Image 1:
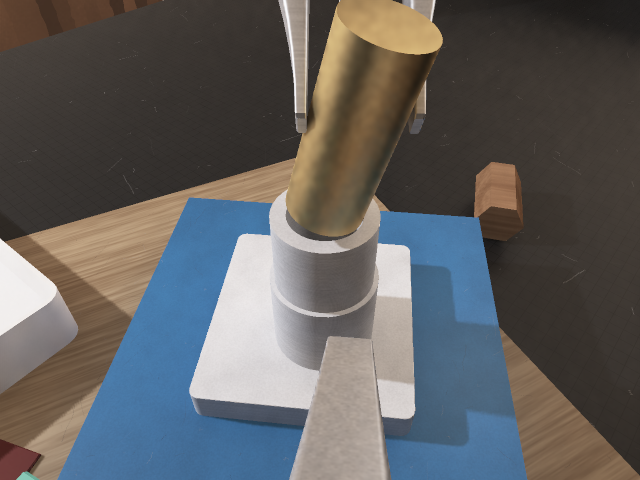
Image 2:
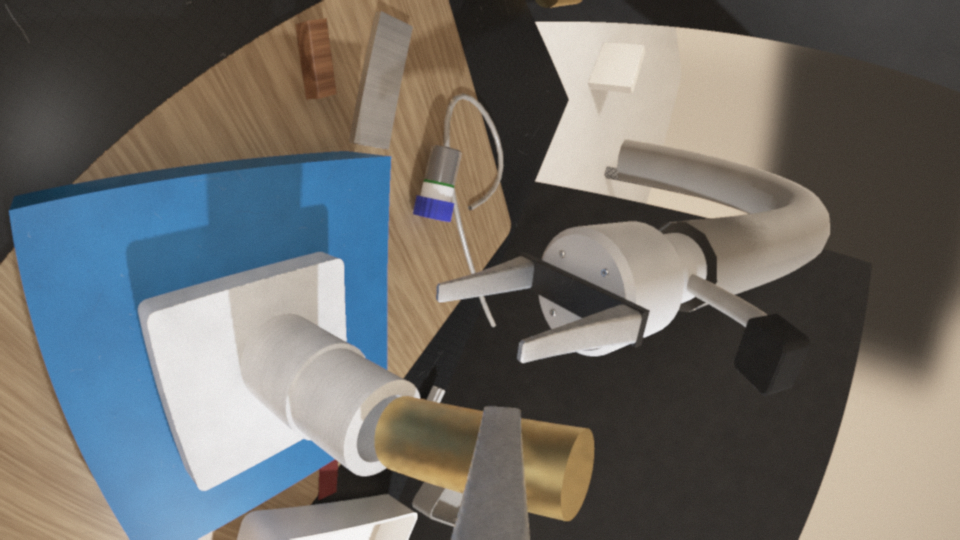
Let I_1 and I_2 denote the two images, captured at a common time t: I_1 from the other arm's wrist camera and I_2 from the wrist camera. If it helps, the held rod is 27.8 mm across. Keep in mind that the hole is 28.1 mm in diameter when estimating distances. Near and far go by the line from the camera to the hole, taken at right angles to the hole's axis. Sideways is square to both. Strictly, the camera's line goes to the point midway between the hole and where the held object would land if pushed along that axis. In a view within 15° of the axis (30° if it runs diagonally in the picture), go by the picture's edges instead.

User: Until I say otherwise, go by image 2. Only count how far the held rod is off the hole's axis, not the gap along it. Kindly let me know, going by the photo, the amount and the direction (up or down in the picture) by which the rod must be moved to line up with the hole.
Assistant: Down, 2.1 mm

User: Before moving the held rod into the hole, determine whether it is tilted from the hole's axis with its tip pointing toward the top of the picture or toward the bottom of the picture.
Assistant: down

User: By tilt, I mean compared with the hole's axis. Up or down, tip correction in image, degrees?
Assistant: Up 12°

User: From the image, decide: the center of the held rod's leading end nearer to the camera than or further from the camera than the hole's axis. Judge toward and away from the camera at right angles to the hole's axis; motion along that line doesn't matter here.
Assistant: further

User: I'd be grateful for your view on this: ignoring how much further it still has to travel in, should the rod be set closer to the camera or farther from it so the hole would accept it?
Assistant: closer
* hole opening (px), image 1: (324, 213)
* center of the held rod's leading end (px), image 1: (325, 205)
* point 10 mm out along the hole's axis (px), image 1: (325, 191)
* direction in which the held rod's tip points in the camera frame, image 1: [-0.24, 0.64, 0.73]
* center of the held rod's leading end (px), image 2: (401, 433)
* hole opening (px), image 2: (384, 429)
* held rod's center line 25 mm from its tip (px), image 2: (459, 449)
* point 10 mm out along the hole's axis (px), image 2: (405, 442)
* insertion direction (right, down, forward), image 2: [-0.82, -0.25, 0.51]
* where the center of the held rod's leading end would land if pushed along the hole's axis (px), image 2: (389, 425)
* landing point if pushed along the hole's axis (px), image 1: (324, 218)
